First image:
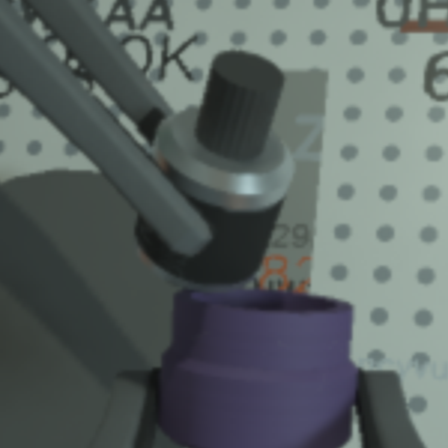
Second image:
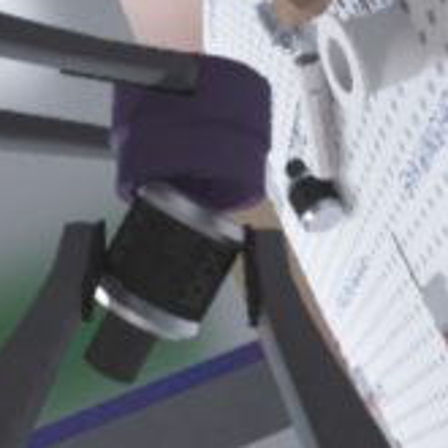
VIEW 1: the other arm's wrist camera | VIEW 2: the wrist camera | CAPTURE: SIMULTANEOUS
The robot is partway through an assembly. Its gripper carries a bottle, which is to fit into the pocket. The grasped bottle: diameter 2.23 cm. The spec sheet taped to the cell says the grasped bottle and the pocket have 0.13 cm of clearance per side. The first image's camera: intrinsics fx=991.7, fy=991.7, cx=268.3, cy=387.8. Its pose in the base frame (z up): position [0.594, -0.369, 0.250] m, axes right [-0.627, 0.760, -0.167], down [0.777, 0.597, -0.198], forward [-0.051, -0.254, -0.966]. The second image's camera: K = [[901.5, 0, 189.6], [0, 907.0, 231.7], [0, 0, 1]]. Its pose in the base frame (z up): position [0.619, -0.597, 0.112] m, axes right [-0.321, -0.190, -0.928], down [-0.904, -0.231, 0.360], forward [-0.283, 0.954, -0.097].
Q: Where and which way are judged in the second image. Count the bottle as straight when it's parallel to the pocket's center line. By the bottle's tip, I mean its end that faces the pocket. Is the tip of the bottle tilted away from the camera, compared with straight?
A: No

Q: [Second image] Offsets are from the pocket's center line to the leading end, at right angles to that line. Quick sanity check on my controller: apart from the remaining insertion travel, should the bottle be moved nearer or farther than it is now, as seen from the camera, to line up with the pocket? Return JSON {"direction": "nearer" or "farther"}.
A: {"direction": "farther"}

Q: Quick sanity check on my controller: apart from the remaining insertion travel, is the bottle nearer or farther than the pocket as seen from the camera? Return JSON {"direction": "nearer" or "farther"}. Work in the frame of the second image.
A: {"direction": "nearer"}

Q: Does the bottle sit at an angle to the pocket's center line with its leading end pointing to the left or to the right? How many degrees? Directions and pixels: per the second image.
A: right, 28°

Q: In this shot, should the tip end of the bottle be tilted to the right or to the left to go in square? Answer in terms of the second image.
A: It should be tilted to the left.
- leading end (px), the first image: [195, 257]
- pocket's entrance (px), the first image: [264, 299]
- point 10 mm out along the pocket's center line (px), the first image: [268, 240]
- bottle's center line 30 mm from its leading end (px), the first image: [239, 105]
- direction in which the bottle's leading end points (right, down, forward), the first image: [-0.27, 0.67, 0.69]
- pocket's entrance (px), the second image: [190, 194]
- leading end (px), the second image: [199, 203]
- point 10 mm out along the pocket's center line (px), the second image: [189, 242]
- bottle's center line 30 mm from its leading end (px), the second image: [123, 342]
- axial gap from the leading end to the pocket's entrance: 5.8 mm
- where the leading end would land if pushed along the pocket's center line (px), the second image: [200, 174]
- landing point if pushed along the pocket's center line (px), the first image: [193, 291]
